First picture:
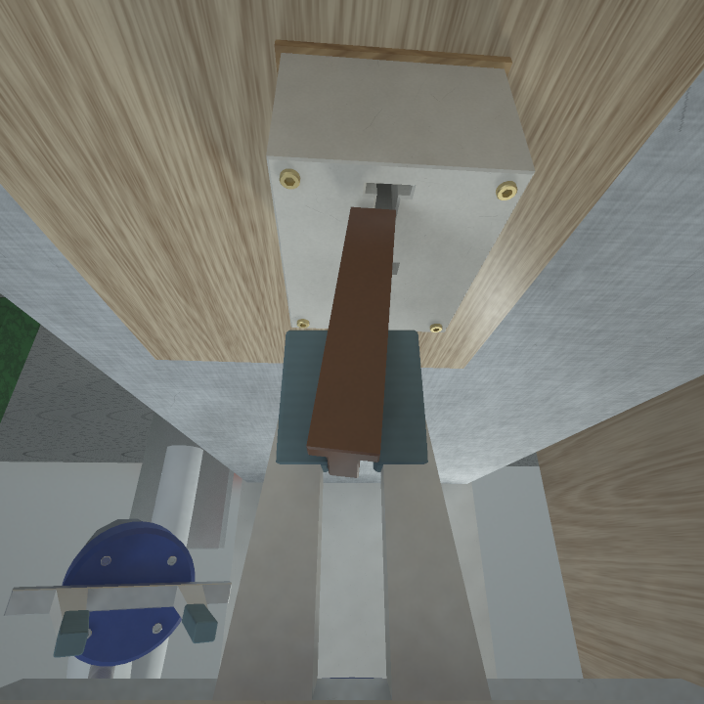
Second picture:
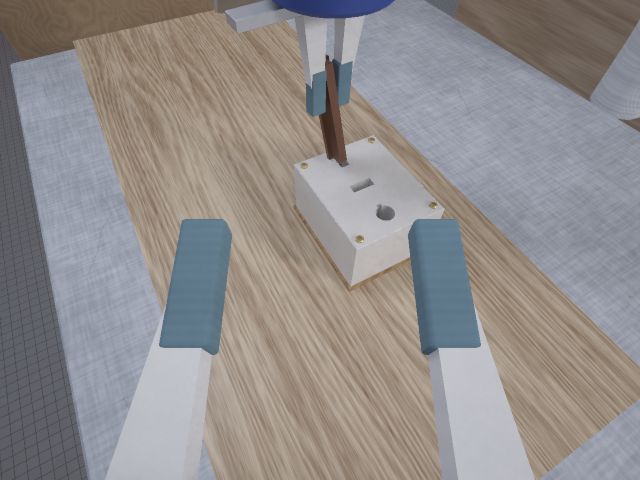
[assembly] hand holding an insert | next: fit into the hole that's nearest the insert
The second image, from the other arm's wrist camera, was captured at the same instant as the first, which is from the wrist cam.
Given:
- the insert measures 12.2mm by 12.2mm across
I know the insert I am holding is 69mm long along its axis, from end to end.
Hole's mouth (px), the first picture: (386, 204)
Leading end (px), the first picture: (372, 227)
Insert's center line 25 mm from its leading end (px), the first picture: (364, 289)
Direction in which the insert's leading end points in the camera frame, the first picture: [0.11, -0.80, 0.59]
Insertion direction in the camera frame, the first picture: [0.00, -0.90, 0.45]
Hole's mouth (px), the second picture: (340, 160)
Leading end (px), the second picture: (339, 158)
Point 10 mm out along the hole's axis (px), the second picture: (341, 149)
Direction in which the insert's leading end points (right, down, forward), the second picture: [0.17, 0.64, 0.75]
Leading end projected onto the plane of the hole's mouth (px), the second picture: (338, 164)
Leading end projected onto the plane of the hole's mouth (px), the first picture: (371, 211)
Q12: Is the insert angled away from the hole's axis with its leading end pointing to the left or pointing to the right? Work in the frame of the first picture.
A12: Right
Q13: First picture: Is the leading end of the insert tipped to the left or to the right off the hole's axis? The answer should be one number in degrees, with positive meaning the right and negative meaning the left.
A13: 5
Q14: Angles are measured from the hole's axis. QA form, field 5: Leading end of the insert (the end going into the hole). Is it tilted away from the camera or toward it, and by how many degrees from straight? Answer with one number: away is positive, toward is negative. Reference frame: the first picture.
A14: 11°
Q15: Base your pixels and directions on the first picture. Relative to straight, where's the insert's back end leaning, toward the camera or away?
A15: It's leaning toward the camera.
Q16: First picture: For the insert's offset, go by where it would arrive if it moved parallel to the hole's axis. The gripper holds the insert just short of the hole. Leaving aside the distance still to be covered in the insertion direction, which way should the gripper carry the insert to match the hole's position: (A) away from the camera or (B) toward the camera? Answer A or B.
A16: B
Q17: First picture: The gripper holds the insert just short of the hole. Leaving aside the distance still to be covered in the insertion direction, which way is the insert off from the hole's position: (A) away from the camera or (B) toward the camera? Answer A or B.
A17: A
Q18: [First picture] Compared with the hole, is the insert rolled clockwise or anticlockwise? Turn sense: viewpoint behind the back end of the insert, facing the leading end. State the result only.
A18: Anticlockwise
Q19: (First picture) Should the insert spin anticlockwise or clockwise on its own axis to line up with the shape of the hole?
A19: Clockwise
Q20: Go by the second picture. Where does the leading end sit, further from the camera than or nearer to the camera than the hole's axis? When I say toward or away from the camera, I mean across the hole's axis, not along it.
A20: Nearer
